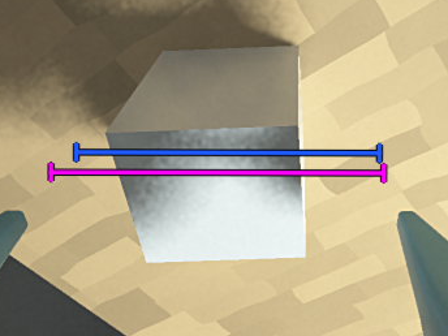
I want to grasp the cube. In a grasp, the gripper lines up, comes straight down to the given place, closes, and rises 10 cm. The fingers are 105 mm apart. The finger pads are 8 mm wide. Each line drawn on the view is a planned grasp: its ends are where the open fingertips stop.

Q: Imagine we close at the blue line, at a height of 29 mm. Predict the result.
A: It's held firmly, and lifts cleanly.
